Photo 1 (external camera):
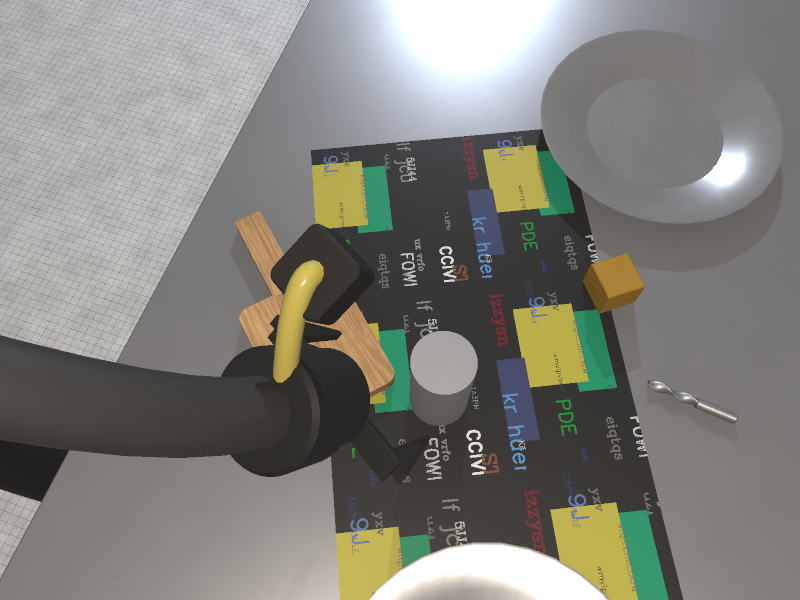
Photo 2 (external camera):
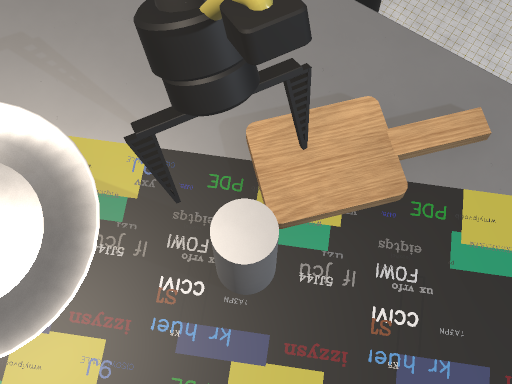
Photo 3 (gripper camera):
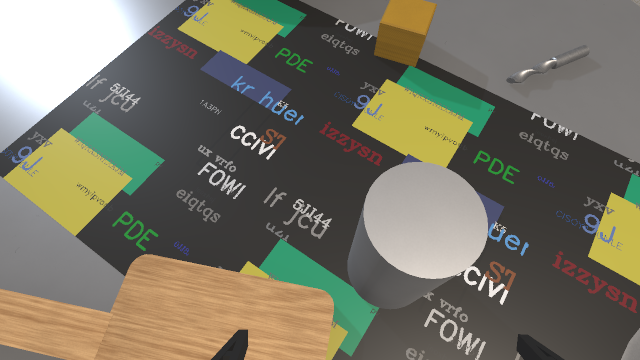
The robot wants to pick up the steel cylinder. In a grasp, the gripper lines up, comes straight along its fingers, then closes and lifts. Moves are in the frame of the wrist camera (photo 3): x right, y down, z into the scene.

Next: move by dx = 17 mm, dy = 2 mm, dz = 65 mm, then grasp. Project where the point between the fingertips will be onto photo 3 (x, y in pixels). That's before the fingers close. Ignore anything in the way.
(393, 292)

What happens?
It slips out as the fingers close.

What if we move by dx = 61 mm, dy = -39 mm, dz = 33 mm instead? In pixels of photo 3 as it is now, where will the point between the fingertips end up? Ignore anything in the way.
(502, 224)

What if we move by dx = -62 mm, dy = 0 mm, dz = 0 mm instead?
(216, 340)

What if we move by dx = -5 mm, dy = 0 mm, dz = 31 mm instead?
(359, 310)

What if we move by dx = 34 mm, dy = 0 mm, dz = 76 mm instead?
(420, 283)

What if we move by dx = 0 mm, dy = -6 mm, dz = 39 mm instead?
(368, 291)

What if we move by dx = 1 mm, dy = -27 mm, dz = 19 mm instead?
(376, 256)

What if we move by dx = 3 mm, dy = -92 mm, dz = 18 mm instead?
(383, 102)
